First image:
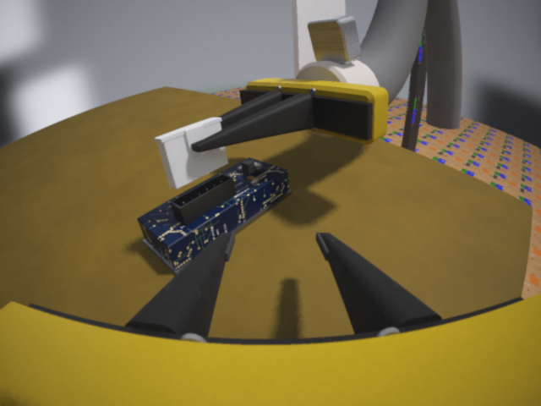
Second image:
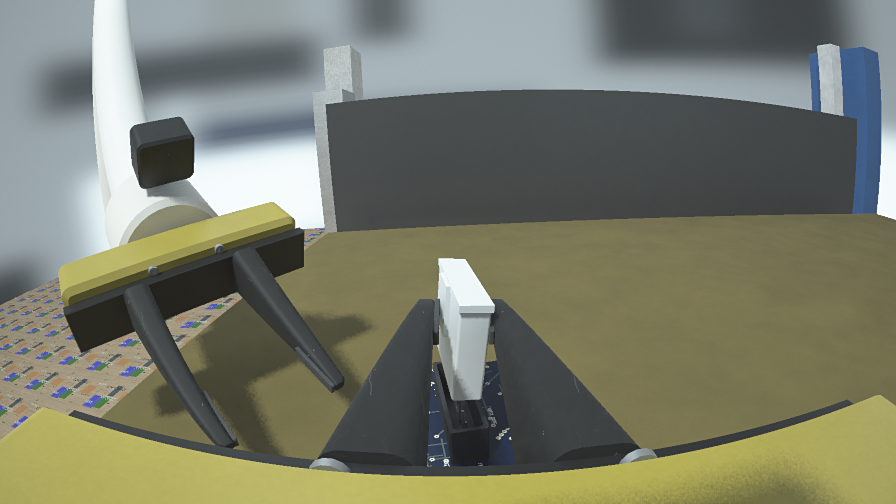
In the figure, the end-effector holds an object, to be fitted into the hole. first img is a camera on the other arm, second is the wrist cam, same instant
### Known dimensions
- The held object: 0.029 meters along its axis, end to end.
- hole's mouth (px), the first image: (202,189)
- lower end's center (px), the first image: (200,174)
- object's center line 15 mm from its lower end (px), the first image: (194,150)
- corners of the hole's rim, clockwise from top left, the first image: (172,201), (221,174), (231,178), (180,206)
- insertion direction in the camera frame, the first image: [0.05, 0.83, 0.56]
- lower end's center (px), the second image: (455,365)
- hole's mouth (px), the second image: (457,391)
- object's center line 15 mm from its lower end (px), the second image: (459,323)
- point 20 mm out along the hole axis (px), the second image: (454,338)
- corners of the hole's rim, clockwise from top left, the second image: (436,363), (460,360), (484,425), (453,430)
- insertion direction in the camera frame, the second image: [0.06, 0.96, 0.26]
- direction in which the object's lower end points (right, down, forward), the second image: [-0.06, 0.96, 0.26]
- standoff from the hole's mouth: 10.2 mm
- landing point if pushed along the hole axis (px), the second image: (457,391)
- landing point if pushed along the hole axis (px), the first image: (203,189)

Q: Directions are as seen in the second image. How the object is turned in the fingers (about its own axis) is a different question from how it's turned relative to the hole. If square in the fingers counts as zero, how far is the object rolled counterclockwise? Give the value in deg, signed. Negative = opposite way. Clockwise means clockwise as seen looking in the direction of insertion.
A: 8

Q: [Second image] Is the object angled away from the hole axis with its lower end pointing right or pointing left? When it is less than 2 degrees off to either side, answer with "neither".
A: left

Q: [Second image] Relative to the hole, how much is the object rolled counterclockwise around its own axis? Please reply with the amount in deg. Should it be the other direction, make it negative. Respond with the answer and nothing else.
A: 0

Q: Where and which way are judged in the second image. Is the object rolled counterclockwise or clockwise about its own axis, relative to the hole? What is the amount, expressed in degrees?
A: 0 degrees
